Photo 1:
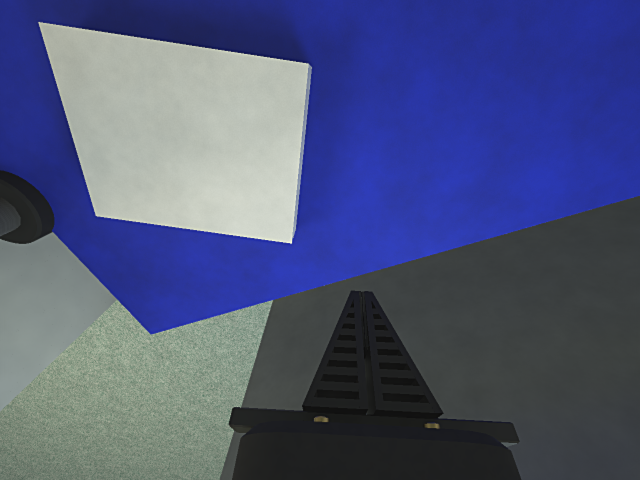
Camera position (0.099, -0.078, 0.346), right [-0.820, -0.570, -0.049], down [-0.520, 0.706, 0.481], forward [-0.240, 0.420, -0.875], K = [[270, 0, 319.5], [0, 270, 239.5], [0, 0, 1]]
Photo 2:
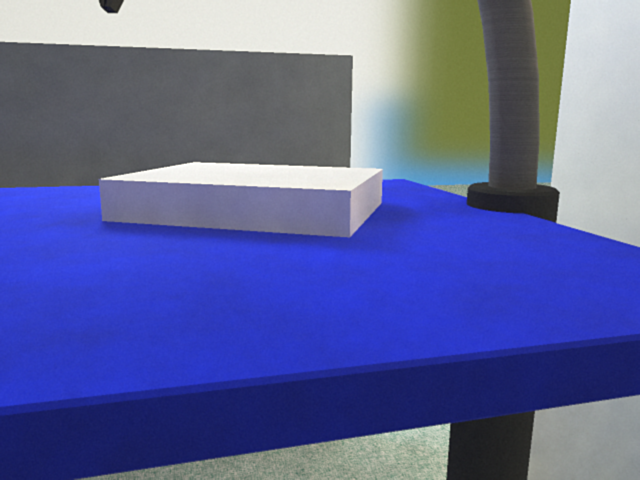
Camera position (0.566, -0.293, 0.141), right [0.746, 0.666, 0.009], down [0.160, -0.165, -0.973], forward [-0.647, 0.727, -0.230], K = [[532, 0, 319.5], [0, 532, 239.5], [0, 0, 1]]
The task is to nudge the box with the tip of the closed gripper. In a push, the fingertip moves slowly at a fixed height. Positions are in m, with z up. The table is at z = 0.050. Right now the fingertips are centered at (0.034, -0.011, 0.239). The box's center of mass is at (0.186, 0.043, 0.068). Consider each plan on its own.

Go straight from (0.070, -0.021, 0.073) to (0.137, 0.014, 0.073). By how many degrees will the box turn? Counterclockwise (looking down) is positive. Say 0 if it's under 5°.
0

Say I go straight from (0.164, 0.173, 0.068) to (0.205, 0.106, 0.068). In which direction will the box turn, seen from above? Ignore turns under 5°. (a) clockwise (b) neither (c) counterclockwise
a

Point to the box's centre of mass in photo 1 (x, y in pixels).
(194, 147)
